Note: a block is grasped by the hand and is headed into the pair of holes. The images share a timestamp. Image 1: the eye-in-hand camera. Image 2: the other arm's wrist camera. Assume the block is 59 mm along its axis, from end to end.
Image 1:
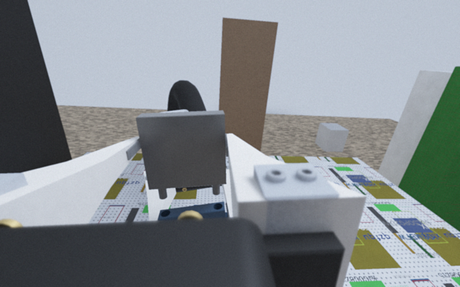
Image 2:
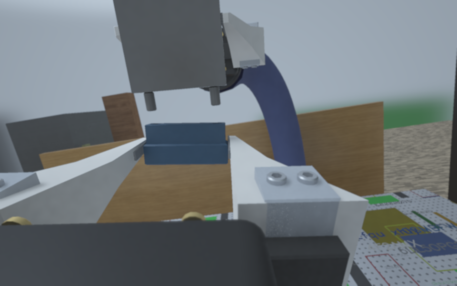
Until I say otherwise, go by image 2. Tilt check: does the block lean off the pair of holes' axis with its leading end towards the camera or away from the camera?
away
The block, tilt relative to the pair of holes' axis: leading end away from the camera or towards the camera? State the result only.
away
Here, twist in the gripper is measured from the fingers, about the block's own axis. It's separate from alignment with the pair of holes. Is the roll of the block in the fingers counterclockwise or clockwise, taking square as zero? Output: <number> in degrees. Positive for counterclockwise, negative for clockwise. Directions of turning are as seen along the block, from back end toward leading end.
4
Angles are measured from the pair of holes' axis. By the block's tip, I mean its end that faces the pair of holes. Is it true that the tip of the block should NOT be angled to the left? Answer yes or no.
no
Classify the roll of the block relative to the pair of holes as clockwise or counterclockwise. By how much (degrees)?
0°
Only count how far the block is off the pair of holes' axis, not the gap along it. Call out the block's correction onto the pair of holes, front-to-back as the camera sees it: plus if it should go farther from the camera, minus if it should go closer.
+4.1 mm
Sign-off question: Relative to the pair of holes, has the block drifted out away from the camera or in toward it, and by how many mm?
In toward the camera, 4.1 mm
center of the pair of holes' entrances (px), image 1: [191, 209]
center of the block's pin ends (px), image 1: [190, 195]
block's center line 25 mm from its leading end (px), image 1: [187, 163]
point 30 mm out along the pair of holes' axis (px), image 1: [184, 174]
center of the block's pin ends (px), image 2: [183, 108]
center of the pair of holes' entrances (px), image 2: [186, 123]
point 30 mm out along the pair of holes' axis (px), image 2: [183, 70]
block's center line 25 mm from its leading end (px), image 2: [177, 61]
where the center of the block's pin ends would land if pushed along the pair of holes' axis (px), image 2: [184, 124]
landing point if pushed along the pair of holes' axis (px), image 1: [192, 205]
